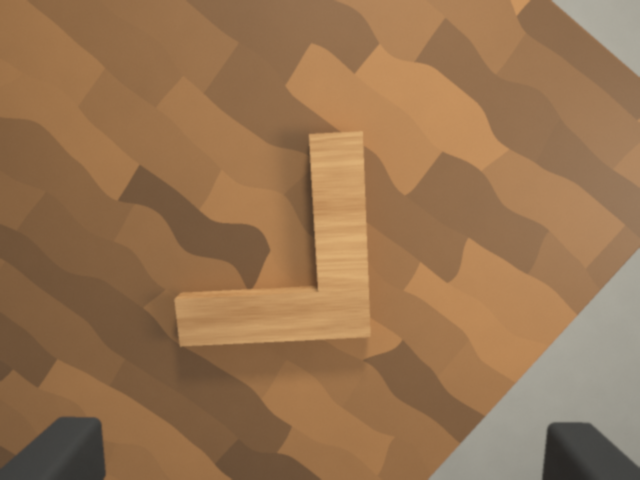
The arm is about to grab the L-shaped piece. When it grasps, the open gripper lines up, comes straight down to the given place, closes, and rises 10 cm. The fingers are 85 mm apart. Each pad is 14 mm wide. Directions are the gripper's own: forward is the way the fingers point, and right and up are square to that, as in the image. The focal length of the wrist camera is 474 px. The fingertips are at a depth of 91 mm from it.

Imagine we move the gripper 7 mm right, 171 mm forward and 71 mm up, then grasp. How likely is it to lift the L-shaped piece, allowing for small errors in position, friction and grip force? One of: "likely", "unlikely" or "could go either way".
could go either way

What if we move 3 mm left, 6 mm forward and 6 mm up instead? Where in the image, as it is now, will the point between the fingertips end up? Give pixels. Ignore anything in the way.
[307, 404]

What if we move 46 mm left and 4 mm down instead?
[87, 466]

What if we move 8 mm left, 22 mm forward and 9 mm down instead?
[292, 428]

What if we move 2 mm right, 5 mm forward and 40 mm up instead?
[333, 242]
